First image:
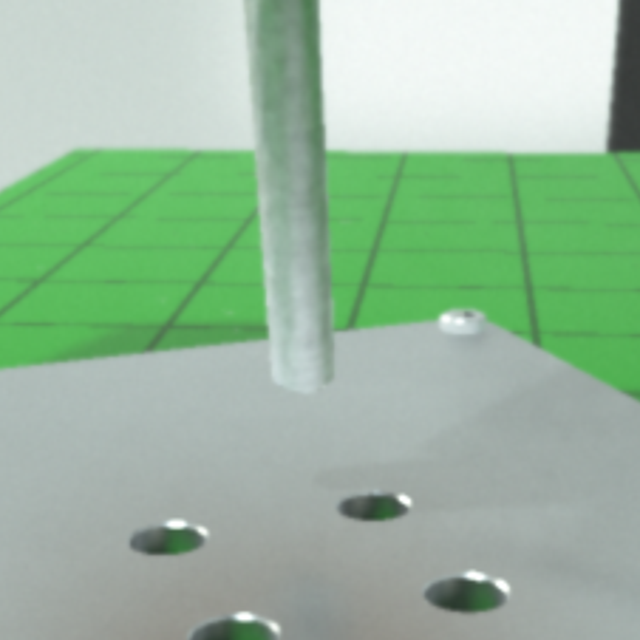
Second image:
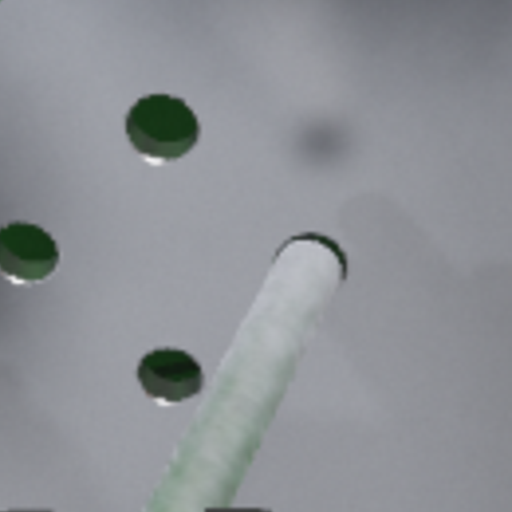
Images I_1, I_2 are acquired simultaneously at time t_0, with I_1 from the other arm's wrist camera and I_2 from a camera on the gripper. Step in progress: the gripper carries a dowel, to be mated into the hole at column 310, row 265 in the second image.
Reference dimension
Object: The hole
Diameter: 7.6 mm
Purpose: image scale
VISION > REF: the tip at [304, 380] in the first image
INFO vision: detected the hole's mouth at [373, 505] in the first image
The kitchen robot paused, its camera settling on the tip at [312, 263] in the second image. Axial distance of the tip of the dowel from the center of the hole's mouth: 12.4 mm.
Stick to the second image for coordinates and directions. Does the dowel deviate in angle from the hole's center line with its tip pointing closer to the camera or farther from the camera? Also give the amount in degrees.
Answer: Closer, 5 deg
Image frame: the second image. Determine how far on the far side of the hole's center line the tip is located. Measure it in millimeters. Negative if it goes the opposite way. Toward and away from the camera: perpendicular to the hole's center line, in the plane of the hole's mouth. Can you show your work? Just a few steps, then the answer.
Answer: The second image: tip at [312, 263], hole at [310, 265]
The first image: tip at [304, 380], hole at [373, 505]
Let g be the gap along the axis, d the offset away from the second image's camera, and s the offset to the right in the second image
s ≈ 0.1 mm
In the second image it looks -0.3 mm out along the axis: 0.53 g + 0.85 d = -0.3
In the first image it looks 12.9 mm out along the axis: 0.92 g - 0.17 d + 0.34 s = 12.9
Solving: g = 12.5 mm, d = -8.1 mm
Answer: -8.1
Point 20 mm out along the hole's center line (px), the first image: [373, 317]
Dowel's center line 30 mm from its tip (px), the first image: [286, 85]
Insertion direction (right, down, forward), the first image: [0.00, 0.88, 0.48]
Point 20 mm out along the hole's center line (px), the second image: [298, 373]
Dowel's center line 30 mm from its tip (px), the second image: [211, 460]
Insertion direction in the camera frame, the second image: [0.15, -0.61, 0.78]
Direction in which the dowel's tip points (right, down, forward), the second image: [0.37, -0.64, 0.67]
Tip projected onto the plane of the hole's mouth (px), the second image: [319, 200]
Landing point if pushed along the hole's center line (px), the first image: [306, 492]
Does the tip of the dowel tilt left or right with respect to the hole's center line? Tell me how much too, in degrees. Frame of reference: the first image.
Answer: Right, 1 deg
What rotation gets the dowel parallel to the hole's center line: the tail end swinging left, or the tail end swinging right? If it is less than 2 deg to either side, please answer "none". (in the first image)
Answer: none
